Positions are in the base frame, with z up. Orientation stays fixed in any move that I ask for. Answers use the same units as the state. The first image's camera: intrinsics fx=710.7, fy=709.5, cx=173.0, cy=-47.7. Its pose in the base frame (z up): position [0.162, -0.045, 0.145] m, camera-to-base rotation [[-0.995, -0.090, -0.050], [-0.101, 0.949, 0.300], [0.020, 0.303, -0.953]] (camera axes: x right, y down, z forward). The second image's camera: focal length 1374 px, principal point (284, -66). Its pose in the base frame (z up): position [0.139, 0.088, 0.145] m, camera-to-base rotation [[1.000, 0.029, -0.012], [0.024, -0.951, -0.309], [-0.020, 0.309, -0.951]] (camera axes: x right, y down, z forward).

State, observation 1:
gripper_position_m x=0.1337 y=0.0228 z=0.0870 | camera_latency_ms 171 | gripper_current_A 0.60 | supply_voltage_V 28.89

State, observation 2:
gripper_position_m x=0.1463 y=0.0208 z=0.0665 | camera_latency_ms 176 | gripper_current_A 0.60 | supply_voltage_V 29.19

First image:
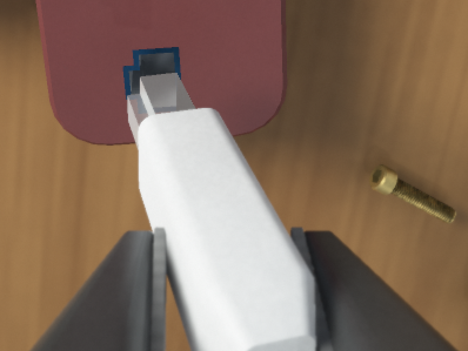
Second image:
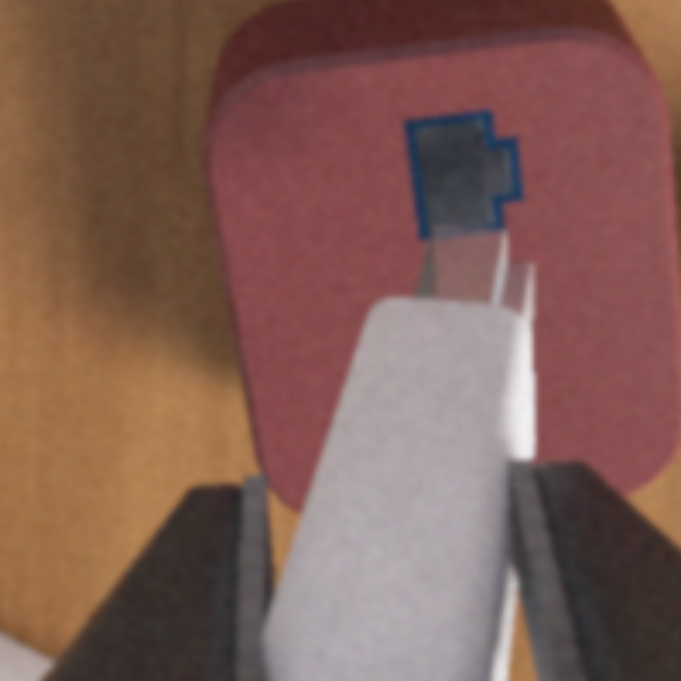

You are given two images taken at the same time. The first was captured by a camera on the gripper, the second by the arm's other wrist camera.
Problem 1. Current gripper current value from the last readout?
0.60 A
